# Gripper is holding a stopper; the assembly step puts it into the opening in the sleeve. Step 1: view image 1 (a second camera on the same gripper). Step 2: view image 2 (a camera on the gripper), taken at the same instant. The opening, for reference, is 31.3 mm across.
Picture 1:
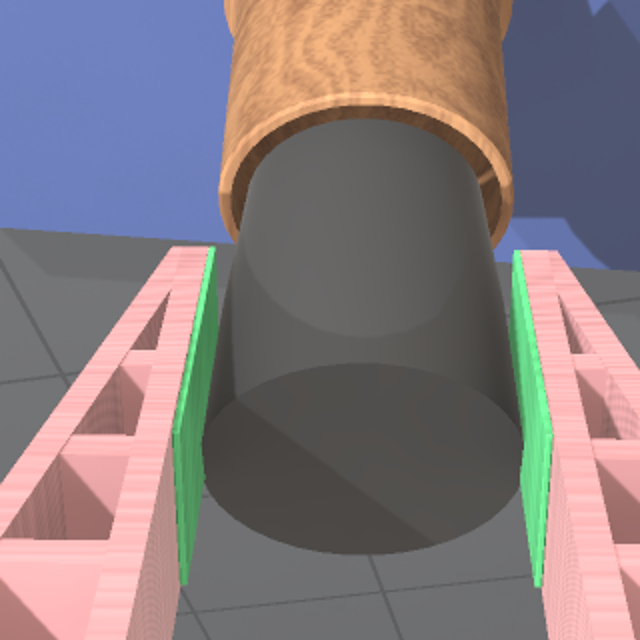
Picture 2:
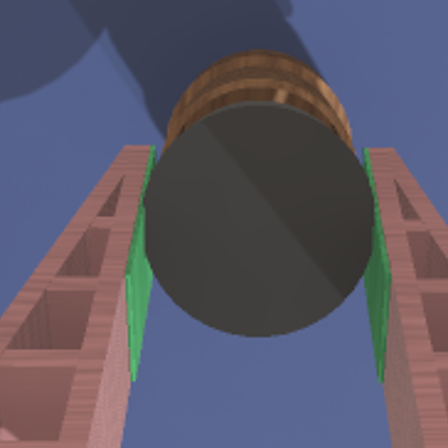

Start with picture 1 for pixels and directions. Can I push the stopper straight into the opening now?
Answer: Yes. It's lined up and straight, so slide it straight in.
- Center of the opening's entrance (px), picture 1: (366, 206)
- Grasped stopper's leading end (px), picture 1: (364, 205)
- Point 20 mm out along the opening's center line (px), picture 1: (365, 339)
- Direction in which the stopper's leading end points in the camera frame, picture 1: [-0.01, -0.72, 0.70]
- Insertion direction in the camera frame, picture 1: [0.00, -0.72, 0.70]
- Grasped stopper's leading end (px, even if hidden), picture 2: (259, 180)
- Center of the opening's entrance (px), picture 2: (258, 178)
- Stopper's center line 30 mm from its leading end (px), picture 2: (258, 213)
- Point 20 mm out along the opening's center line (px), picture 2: (258, 199)
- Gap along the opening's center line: 0.2 mm
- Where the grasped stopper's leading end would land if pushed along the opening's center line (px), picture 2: (259, 180)
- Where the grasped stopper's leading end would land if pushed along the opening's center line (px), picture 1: (364, 204)

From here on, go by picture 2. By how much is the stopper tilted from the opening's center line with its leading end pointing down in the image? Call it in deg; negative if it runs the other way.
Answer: 0
